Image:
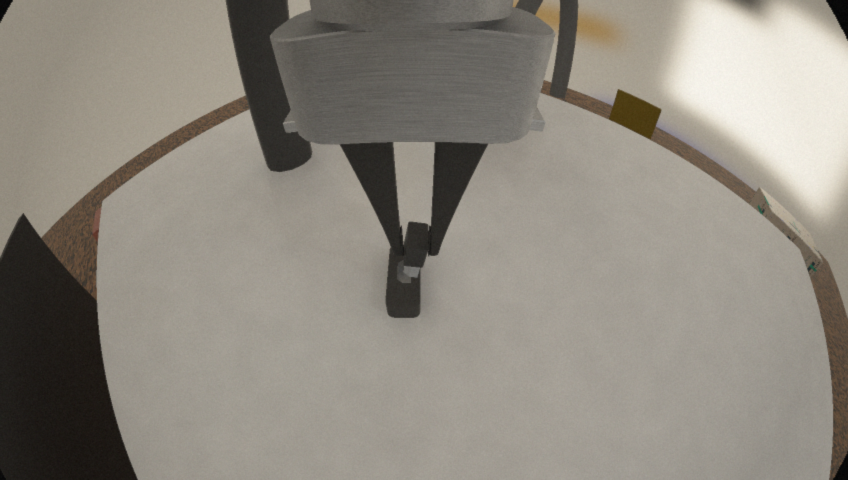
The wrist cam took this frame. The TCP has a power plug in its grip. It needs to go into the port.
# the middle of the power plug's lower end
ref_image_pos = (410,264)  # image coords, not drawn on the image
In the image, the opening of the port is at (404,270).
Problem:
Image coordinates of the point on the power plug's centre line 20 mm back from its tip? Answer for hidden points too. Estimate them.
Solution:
(414,249)
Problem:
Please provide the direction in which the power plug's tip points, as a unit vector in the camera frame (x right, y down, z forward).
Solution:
[-0.17, 0.64, 0.75]
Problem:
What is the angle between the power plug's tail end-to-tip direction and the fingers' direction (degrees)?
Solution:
13°
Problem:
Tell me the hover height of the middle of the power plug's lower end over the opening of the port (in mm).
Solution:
10 mm
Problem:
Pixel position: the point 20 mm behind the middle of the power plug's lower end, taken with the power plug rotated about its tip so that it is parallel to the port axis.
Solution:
(410,248)
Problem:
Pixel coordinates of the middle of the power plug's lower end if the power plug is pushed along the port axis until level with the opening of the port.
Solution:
(410,272)
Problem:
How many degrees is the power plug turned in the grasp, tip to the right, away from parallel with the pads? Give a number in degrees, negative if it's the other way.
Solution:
-10
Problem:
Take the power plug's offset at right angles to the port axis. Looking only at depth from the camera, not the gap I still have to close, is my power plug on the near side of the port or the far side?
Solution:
It's on the near side.
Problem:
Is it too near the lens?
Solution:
Yes
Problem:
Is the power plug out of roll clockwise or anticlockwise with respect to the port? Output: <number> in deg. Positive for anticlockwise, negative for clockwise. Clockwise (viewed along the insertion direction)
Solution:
0
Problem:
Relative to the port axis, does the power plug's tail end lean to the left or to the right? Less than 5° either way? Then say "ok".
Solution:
Right
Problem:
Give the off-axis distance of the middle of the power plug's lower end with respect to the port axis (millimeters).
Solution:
6 mm
